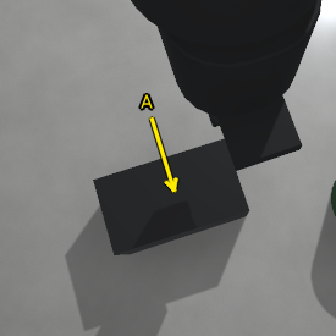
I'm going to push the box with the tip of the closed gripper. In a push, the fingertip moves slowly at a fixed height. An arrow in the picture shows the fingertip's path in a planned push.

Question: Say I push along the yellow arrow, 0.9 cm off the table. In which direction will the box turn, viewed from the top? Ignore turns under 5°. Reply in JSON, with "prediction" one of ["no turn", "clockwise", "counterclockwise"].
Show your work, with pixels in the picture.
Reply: The push goes from (151, 118) to (174, 190).
In the picture, it goes mostly down.
The center of mass is at (174, 199).
The push's line passes through the center of mass.
Pushing down, through the center of mass, slides it with almost no turn.
Answer: {"prediction": "no turn"}
